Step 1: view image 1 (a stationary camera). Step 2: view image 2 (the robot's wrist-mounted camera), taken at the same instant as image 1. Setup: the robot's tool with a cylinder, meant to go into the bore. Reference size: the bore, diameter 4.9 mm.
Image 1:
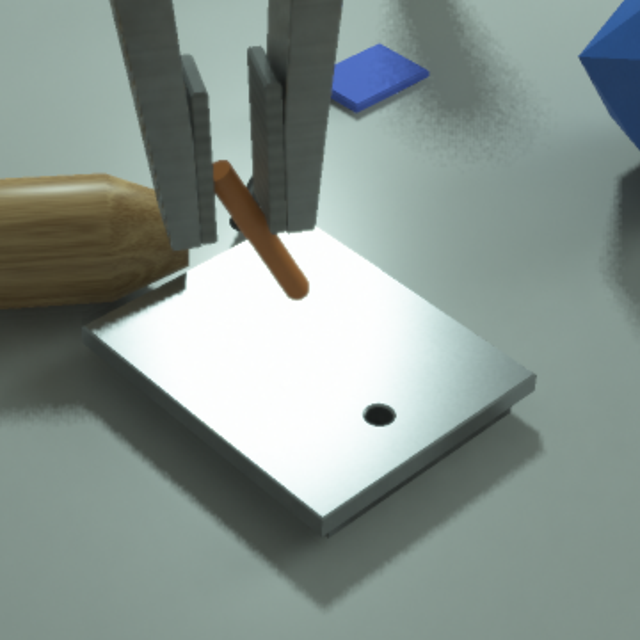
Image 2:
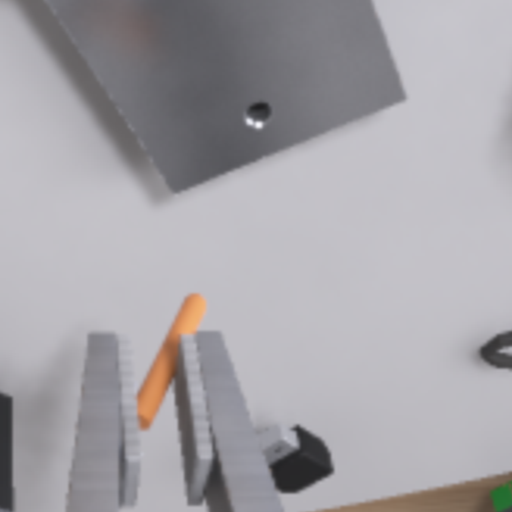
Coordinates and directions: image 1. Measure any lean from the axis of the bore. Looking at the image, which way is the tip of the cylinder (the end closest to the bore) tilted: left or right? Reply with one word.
right
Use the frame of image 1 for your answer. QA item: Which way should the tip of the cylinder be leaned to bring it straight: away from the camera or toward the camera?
The tip should be leaned 8° toward the camera.
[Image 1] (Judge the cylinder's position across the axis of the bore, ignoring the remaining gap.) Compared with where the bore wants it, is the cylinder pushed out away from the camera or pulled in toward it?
Pulled in
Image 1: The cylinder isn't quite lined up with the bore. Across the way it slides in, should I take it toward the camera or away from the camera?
away
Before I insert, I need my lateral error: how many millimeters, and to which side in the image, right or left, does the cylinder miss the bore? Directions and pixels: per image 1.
13 mm, left
